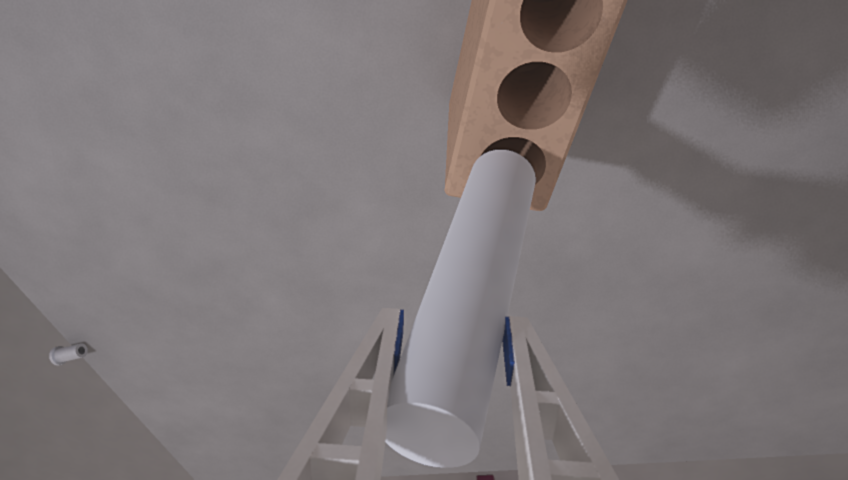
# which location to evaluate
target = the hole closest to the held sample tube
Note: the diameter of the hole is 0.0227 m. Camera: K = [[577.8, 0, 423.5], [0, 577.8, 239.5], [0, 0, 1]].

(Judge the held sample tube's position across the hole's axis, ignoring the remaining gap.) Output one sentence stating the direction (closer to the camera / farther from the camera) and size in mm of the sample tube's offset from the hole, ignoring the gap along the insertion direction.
The sample tube is 2.0 mm closer to the camera.
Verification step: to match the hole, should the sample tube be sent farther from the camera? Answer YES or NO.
YES
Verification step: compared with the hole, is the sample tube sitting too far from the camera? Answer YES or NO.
NO
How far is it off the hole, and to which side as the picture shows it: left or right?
3.0 mm to the left
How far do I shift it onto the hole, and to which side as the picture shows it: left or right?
3.0 mm to the right
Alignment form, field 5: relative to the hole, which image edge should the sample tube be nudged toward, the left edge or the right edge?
Right edge
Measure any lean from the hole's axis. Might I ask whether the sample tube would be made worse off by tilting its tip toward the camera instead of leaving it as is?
No
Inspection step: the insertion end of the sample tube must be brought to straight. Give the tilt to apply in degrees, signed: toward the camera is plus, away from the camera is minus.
4°
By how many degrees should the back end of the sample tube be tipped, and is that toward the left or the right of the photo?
11°, toward the right.
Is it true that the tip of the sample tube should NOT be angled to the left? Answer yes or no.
no
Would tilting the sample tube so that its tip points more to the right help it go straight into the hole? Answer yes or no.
no
